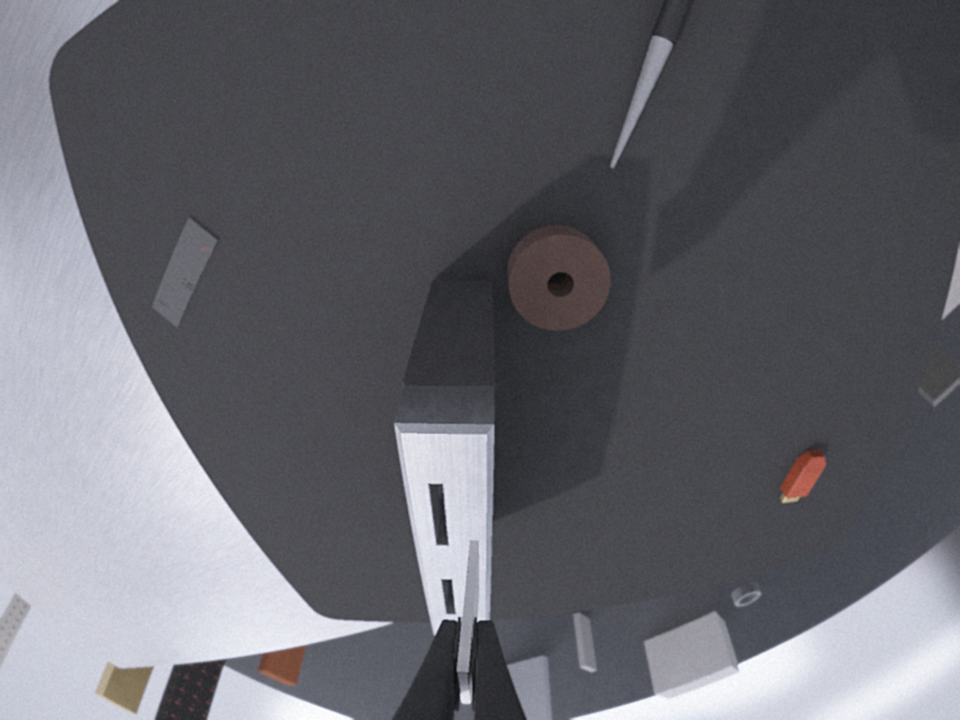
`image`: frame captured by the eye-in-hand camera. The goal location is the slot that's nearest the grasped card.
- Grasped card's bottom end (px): [475, 567]
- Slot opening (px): [439, 517]
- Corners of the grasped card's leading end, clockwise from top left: [469, 539], [479, 539], [479, 590], [471, 590]
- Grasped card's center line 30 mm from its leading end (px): [465, 681]
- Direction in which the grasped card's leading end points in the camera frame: [0.06, -0.51, 0.86]
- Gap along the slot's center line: 11.2 mm
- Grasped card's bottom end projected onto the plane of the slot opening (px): [476, 531]
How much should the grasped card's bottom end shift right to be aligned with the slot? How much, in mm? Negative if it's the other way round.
-9.6
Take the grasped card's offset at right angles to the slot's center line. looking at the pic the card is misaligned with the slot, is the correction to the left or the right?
to the left
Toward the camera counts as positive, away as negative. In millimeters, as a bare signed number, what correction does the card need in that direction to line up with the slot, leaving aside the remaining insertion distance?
5.2
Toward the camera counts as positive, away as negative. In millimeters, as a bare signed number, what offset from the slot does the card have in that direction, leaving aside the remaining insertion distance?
-5.2
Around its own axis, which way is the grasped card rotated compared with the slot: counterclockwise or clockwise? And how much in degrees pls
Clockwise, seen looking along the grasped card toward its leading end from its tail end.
0.0 degrees
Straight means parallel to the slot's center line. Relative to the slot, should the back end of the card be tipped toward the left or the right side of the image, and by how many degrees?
Toward the right side, 2.8 degrees
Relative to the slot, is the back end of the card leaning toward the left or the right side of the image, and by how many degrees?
Toward the left side, 2.8 degrees
